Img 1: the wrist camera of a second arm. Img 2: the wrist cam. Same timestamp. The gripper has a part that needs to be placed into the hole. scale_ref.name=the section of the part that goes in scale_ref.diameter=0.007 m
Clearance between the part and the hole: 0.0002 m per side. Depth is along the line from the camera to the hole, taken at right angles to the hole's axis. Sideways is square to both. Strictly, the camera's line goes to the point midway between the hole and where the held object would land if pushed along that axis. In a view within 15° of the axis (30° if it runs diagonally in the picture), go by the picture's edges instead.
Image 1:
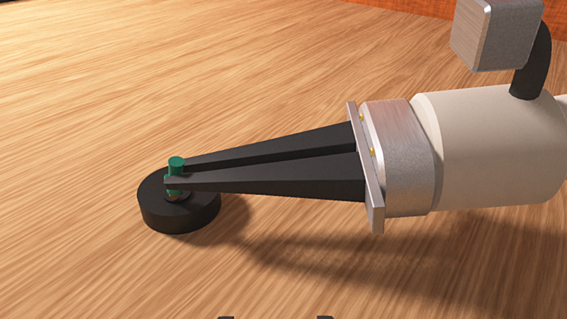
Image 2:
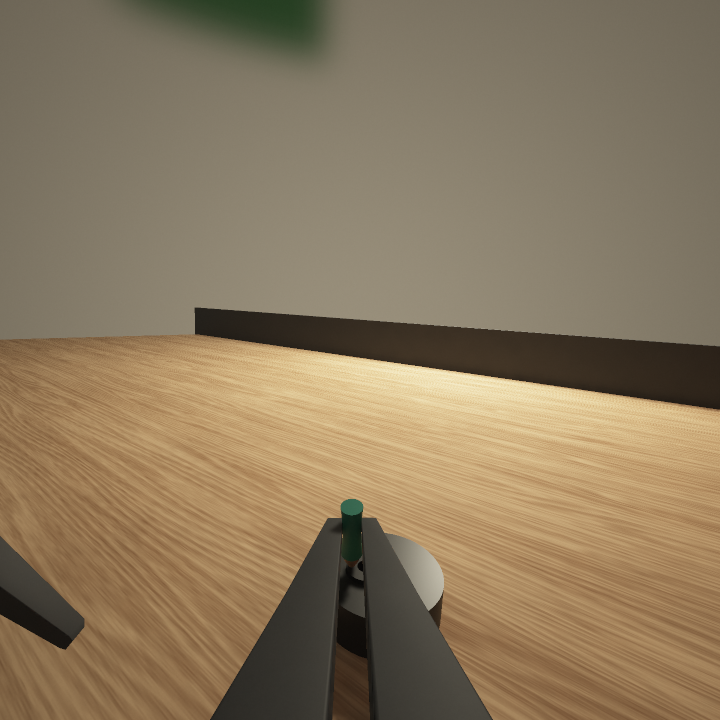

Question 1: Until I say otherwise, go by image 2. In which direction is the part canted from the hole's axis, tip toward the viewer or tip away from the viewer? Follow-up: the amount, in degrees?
12° away
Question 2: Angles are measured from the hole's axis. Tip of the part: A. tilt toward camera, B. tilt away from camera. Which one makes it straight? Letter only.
A
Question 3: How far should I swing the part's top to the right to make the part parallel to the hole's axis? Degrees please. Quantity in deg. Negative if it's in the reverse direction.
2
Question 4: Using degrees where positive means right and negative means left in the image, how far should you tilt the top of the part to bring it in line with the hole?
2°
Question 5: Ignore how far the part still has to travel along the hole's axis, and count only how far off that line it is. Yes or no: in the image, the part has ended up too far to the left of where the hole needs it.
Yes
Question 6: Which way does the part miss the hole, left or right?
left
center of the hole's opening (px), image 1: [177, 192]
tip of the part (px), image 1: [174, 198]
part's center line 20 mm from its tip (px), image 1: [175, 176]
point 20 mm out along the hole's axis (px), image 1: [172, 169]
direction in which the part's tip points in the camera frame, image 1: [-0.23, 0.75, 0.62]
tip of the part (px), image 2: [351, 564]
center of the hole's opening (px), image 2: [365, 566]
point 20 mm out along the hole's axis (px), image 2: [368, 525]
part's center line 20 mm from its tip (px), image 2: [351, 530]
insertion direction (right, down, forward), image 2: [-0.06, 0.99, 0.14]
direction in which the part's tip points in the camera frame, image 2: [-0.01, 0.94, 0.33]
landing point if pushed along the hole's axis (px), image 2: [351, 565]
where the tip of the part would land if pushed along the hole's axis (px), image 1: [174, 198]
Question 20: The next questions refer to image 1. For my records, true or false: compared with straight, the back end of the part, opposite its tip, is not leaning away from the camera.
True
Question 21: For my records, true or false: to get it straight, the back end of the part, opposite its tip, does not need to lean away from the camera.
False
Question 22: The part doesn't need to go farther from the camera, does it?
Yes, it does.
